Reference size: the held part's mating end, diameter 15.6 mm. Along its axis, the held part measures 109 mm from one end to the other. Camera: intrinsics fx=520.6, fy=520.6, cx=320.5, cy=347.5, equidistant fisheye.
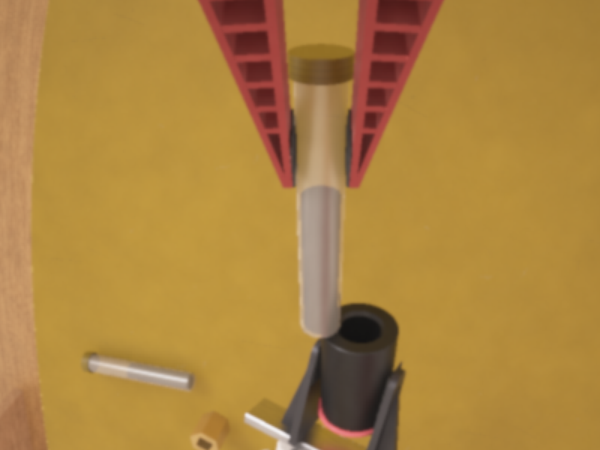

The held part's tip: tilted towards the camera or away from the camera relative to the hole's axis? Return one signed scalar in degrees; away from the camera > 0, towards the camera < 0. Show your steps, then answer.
If it were straight, the held part would be seen about 49° from end-on
It's seen about 45° from end-on
Its back end leans 49 - 45 = 4° towards the camera, so its tip points away from the camera
Final answer: 4
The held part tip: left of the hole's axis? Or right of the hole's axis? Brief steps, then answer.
Tip at [320, 325], hole at [360, 326]
Gap along the axis ≈ 1.0 mm
Pushed straight in, it lands at [320, 327]
Its miss has a component of 39.8 px left
Scale that way ≈ 2.47 px/mm
Offset = 39.8 / 2.47 = 16.1 mm
Final answer: Left
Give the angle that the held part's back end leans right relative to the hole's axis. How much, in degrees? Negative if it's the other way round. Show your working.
Tip at [320, 325]
50 mm back along its center line: [320, 220]
If it were straight, that would be at [320, 216]
The difference has a component of 0.8 px right
At about 2.93 px/mm, that's 0.8 / 2.93 = 0.3 mm
Its back end leans asin(0.3 / 50) = 0° that way
Final answer: 0
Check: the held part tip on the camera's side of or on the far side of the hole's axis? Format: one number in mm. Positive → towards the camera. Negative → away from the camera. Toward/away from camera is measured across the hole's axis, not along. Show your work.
Tip at [320, 325], hole at [360, 326]
Gap along the axis ≈ 1.0 mm
Pushed straight in, it lands at [320, 327]
Its miss has a component of 1.9 px towards the camera
Scale that way ≈ 1.64 px/mm
Offset = 1.9 / 1.64 = 1.2 mm
Final answer: 1.2
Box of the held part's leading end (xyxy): [303, 313, 337, 337]
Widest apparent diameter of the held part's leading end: 35 px
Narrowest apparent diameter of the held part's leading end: 24 px
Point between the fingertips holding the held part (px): [321, 168]
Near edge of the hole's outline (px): [360, 341]
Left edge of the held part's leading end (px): [303, 324]
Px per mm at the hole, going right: 2.5
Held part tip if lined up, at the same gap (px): [360, 324]
